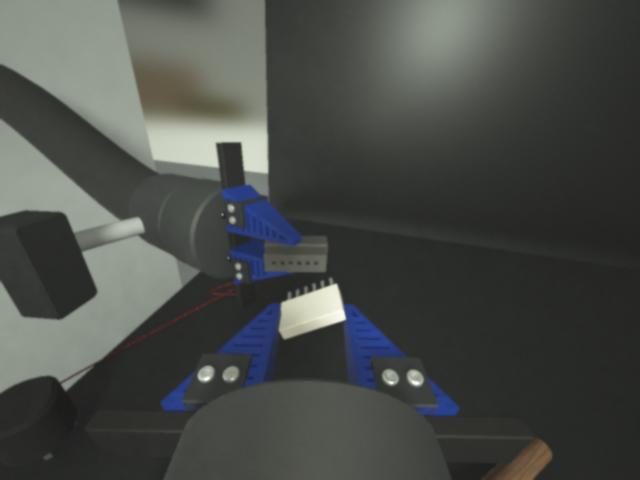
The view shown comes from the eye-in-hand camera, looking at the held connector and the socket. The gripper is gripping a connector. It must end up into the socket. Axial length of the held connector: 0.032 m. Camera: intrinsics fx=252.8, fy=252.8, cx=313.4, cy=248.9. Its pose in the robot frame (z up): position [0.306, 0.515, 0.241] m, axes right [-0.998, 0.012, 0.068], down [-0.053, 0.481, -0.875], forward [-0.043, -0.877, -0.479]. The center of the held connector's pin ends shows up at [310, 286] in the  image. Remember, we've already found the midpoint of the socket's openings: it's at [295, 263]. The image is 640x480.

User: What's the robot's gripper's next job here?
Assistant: Twist the connector 22° clockwise, as seen from its back end. Move the connector 9 mm left and 9 mm towards the camera. Then push it straight in.
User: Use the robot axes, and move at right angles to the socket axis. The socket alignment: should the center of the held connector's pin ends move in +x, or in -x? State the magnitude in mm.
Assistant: +x, 9 mm
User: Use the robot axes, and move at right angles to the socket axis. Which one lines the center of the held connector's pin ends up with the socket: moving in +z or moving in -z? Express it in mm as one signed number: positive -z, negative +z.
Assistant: -9
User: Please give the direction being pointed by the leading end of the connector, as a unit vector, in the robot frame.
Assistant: [0.03, -1.00, -0.05]
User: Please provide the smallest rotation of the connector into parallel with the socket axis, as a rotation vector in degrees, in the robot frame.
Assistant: [0, 0, -2]
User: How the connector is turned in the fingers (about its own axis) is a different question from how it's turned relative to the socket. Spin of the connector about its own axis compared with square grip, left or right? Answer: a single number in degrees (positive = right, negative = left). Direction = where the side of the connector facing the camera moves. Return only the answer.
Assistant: -22
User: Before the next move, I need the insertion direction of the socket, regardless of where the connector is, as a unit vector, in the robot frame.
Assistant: [0.00, -1.00, -0.06]
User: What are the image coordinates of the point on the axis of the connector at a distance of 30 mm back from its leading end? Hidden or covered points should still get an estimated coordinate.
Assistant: [312, 322]
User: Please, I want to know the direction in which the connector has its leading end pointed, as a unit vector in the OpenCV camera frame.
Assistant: [-0.05, -0.44, 0.90]
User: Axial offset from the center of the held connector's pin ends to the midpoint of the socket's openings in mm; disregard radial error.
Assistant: 10 mm
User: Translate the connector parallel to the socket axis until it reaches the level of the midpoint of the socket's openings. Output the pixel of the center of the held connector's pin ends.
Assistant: [310, 277]
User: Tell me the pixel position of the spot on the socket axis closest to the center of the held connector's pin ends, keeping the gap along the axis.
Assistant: [294, 272]
